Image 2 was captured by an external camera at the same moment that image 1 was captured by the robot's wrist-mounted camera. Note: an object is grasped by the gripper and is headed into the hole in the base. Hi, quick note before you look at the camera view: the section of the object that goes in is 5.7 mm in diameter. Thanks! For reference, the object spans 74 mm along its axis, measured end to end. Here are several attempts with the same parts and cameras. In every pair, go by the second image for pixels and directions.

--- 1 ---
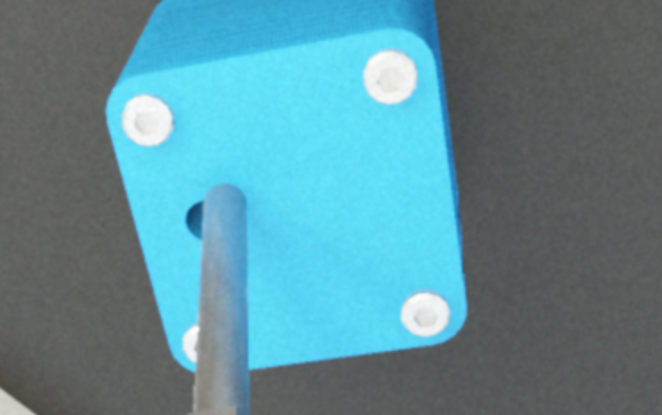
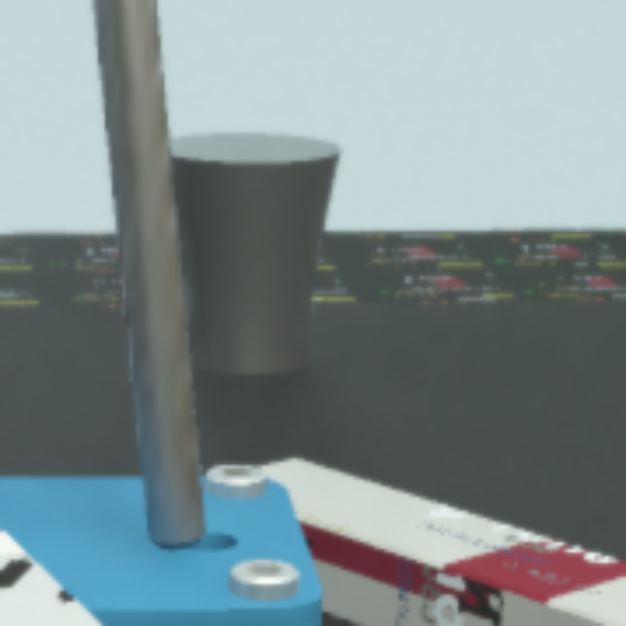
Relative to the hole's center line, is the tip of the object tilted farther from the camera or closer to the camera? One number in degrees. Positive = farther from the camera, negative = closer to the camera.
-1
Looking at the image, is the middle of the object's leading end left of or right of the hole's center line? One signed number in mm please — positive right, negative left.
-3
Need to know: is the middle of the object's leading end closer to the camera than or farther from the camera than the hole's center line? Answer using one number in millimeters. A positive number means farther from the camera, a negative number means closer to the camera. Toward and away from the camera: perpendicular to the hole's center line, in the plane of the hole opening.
-3

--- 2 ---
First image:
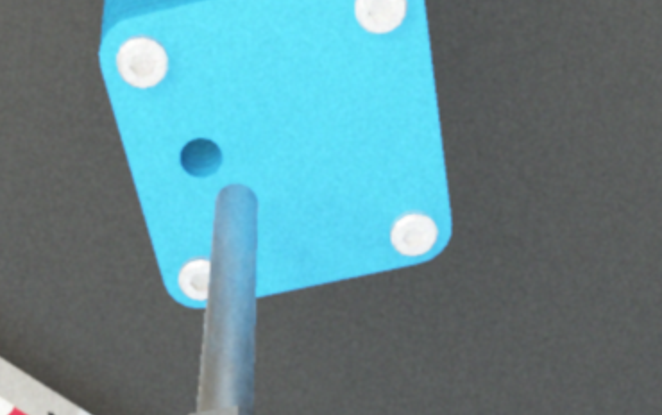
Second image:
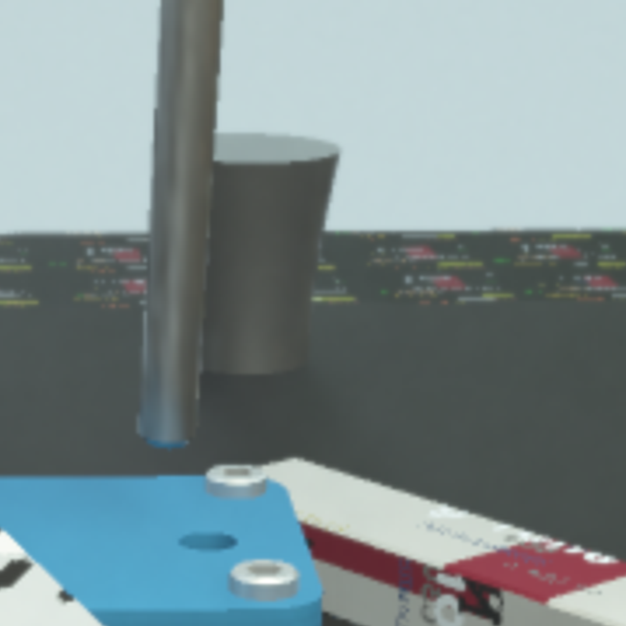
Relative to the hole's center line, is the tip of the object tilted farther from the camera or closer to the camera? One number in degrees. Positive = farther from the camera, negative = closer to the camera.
+4
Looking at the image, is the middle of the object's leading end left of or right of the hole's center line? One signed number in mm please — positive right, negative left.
-4
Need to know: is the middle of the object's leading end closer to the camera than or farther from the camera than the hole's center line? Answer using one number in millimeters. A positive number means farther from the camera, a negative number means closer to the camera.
+2

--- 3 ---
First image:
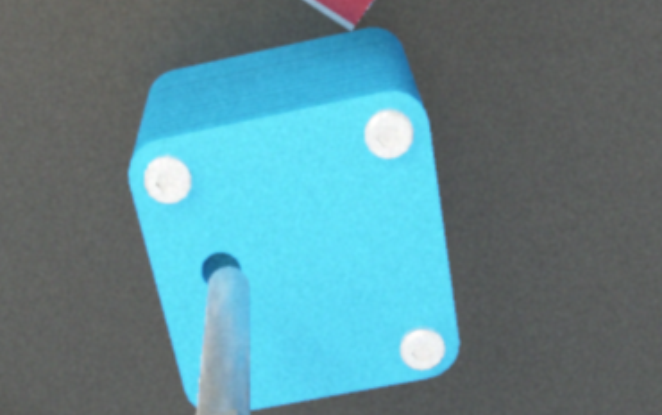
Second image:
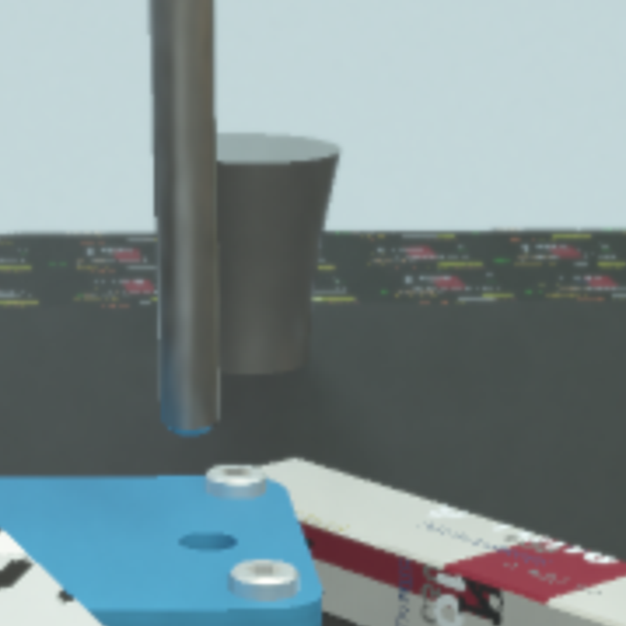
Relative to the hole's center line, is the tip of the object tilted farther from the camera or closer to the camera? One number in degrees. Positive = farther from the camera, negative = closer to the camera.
+7
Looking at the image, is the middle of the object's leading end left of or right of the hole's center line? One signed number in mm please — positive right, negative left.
-2
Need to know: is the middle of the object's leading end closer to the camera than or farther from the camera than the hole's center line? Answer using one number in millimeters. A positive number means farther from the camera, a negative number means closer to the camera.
-3
